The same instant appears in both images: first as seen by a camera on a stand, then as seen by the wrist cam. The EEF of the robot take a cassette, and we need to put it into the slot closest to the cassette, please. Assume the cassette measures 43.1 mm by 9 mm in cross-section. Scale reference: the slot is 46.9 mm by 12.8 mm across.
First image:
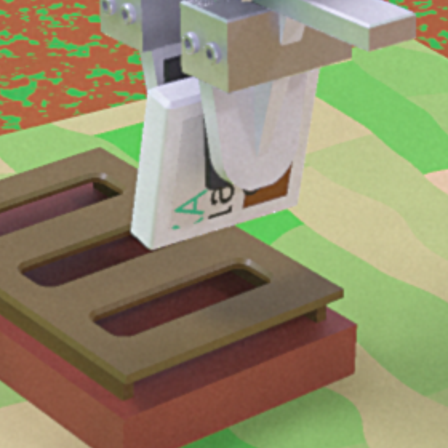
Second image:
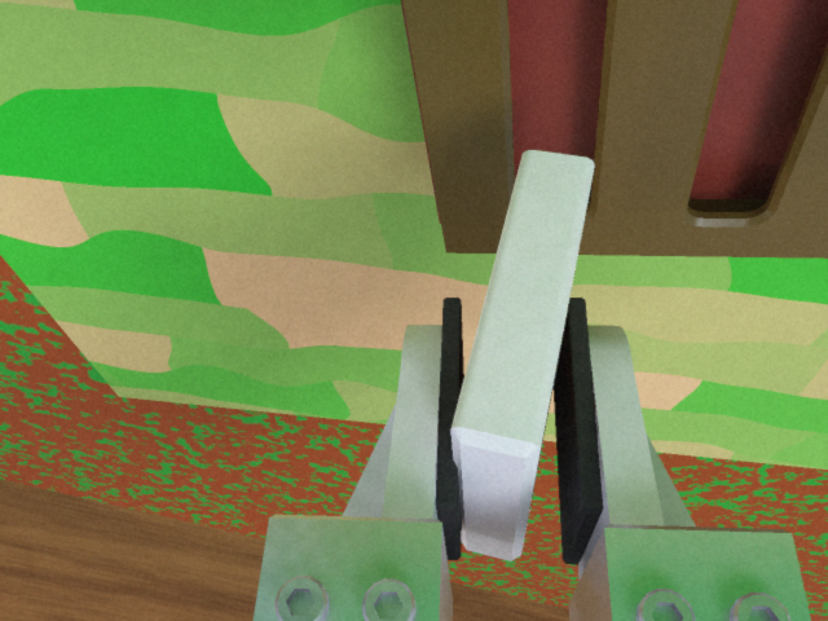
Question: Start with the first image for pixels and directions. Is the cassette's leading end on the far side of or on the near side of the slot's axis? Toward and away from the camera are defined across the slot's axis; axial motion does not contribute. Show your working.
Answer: The first image: leading end at (215, 221), slot at (182, 296)
The second image: leading end at (547, 250), slot at (554, 122)
Let g be the gap along the axis, d the offset away from the first image's camera, and s the offset to the right in the first image
s ≈ 7.1 mm
In the first image it looks 17.8 mm out along the axis: 0.87 g + 0.49 d = 17.8
In the second image it looks -0.4 mm across the axis (right is positive): 0.77 d - 0.64 s = -0.4
Solving: g = 17.4 mm, d = 5.4 mm
Final answer: far side
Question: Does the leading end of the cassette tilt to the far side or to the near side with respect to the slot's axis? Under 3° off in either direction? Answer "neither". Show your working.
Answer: Leading end at (215, 221)
10 mm back along its center line: (220, 185)
If it were straight, that would be at (216, 183)
The difference has a component of 2.1 px to the near side
At about 1.95 px/mm, that's 2.1 / 1.95 = 1.1 mm
Its tail end leans asin(1.1 / 10) = 6° that way, so its leading end points to the far side
Final answer: far side
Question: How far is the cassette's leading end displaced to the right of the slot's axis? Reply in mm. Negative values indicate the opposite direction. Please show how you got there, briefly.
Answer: Leading end at (215, 221), slot at (182, 296)
Gap along the axis ≈ 17.4 mm
Pushed straight in, it lands at (213, 286)
Its miss has a component of 30.0 px right
Scale that way ≈ 4.24 px/mm
Offset = 30.0 / 4.24 = 7.1 mm
Final answer: 7.1
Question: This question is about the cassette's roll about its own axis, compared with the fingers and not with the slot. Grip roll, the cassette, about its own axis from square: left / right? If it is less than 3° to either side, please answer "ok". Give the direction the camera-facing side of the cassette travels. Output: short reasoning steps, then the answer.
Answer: Across its leading end, its midline runs from (143, 242) to (283, 200)
Square in the fingers, that would run from (143, 242) to (284, 200)
So it's rolled about 0°
Final answer: ok
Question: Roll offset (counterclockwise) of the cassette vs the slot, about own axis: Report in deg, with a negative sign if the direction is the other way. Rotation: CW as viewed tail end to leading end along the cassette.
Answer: -4
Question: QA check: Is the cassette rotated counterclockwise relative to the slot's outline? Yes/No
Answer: No
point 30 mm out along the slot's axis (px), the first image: (185, 182)
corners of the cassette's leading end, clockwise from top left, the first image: (135, 235), (275, 193), (292, 207), (151, 250)
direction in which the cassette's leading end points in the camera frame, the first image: [-0.07, 0.86, 0.50]
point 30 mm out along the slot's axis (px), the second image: (549, 287)
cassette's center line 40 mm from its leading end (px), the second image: (490, 511)
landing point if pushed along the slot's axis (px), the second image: (550, 163)
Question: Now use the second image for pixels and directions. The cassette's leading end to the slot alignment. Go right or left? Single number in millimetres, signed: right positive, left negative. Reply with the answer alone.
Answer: 0.4
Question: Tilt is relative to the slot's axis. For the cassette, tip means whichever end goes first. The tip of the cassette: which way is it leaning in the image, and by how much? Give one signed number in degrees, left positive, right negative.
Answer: -8°
